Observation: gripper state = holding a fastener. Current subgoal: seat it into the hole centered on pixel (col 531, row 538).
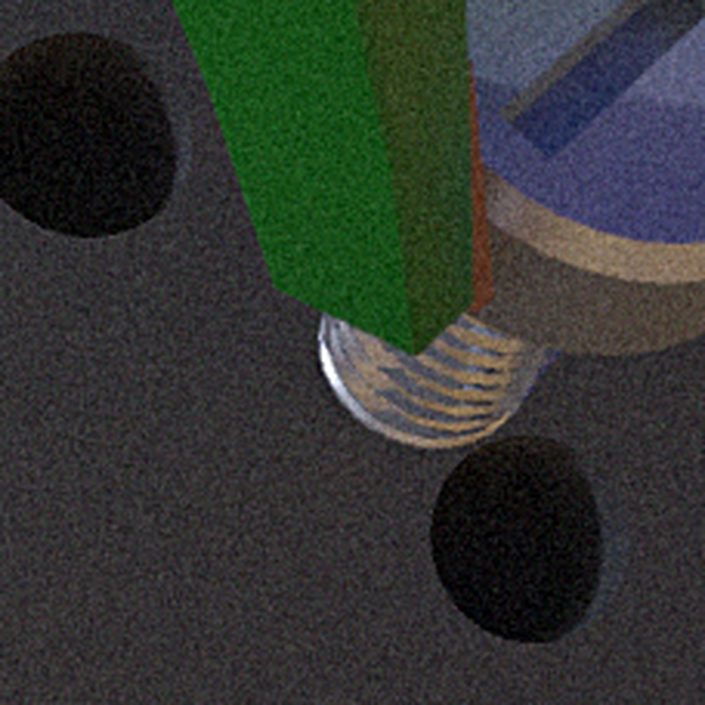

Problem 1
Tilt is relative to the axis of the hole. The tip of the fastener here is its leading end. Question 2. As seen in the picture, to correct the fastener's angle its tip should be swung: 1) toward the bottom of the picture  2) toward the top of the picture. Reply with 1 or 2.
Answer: 2
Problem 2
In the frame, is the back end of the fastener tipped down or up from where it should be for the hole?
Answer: up
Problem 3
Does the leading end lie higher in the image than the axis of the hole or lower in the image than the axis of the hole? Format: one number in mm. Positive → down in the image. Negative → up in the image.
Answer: -9
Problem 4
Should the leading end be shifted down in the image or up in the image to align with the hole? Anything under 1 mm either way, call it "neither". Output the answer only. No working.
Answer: Down
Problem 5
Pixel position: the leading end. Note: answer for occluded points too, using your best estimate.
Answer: (421, 354)
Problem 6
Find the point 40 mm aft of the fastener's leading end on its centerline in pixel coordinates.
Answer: (620, 54)
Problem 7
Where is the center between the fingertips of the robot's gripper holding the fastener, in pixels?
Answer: (579, 125)
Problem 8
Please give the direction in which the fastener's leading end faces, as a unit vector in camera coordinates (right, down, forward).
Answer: [-0.37, 0.47, 0.80]
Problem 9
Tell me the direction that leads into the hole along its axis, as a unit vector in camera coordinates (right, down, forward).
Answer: [-0.36, 0.25, 0.90]
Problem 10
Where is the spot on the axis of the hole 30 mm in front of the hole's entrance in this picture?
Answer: (668, 469)
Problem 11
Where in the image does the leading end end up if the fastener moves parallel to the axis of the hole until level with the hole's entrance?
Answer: (356, 407)
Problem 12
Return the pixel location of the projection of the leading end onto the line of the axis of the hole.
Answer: (610, 498)
